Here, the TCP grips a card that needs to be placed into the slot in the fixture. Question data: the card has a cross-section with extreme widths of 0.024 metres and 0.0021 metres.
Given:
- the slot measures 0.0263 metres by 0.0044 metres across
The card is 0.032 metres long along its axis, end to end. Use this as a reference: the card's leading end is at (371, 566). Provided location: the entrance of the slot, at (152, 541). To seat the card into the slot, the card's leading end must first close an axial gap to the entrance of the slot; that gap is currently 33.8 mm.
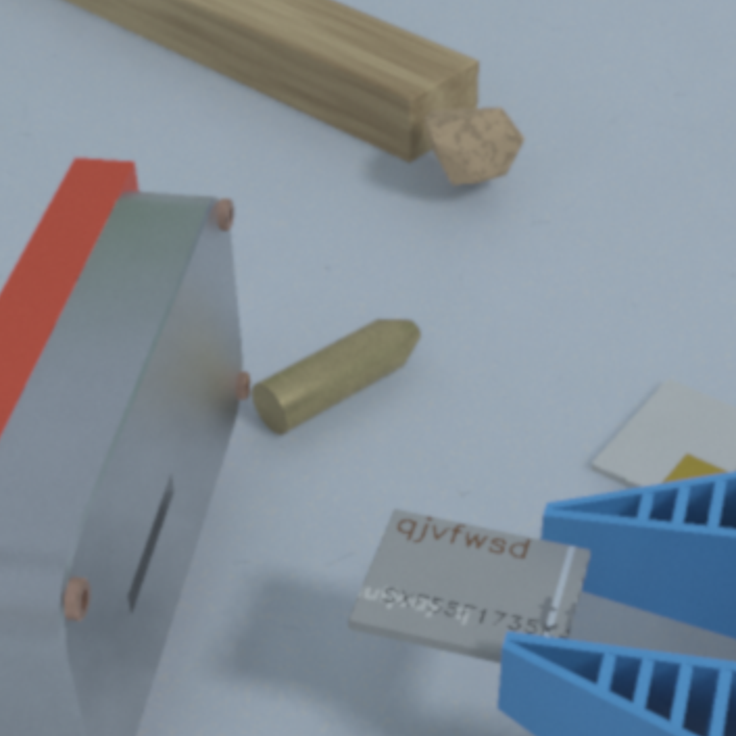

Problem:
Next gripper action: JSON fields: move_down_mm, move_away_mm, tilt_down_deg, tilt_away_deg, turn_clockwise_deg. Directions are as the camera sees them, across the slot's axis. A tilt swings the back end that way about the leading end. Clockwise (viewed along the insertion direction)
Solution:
{"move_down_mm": -1.0, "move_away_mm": -2.9, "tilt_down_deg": -7, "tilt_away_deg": 6, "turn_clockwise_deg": 0}

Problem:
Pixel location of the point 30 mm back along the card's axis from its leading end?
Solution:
(562, 608)

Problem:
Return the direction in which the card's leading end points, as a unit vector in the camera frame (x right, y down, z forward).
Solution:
[-0.97, -0.19, 0.17]

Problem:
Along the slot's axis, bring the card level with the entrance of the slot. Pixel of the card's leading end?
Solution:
(156, 547)

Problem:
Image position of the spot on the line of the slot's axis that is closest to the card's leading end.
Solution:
(370, 560)
